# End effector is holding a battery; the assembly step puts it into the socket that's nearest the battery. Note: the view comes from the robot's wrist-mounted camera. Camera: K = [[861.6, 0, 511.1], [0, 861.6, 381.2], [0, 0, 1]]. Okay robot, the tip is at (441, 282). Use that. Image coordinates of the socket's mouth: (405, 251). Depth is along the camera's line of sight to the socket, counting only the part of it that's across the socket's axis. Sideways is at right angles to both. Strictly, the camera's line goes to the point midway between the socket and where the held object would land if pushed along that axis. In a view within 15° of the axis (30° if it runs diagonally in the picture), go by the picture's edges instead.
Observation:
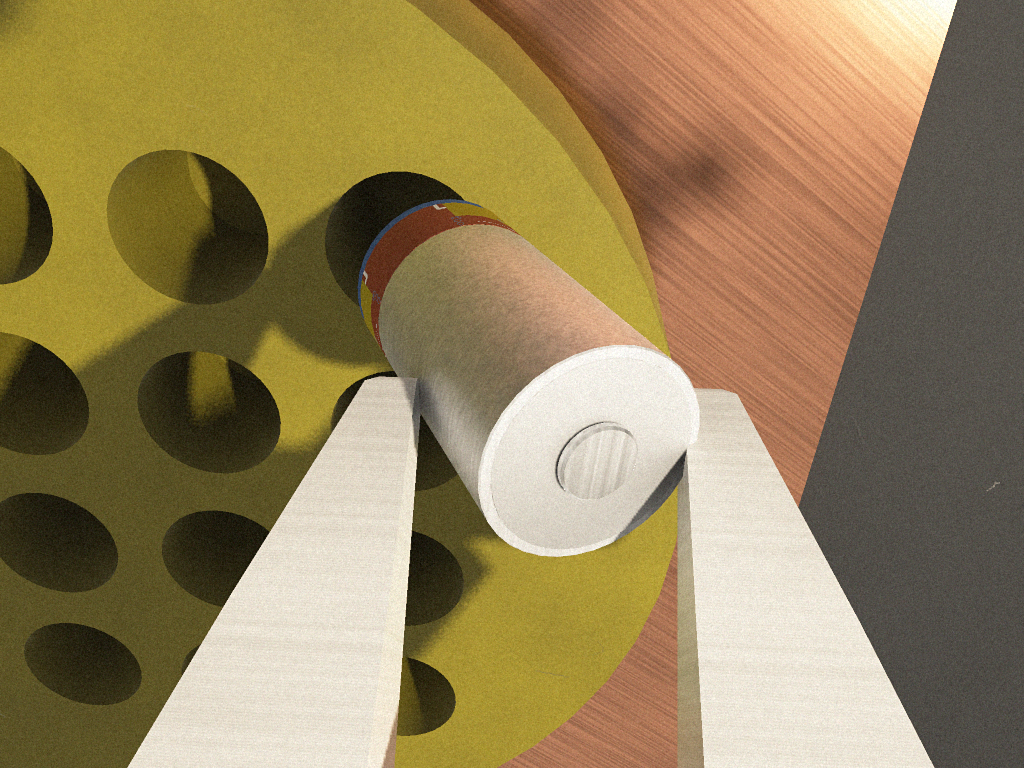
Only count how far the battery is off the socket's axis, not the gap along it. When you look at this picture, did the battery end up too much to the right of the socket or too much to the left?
right

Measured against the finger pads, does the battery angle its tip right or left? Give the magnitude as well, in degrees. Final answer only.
Left, 26 degrees

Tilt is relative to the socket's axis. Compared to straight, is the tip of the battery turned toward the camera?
No

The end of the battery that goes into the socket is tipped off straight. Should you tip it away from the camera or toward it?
toward

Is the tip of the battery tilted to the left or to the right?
The tip is tilted to the left.

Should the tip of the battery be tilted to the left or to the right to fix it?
The tip should be tilted to the right.

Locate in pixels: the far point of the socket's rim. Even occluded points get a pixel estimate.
(381, 318)

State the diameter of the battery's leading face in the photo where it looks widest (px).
172 px

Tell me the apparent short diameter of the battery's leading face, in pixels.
151 px

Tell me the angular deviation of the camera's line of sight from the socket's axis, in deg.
24 degrees

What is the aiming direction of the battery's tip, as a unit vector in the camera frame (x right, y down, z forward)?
[-0.39, -0.46, 0.80]

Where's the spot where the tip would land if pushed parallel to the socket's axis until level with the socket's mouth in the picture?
(452, 249)

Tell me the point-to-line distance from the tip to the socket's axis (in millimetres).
8 mm
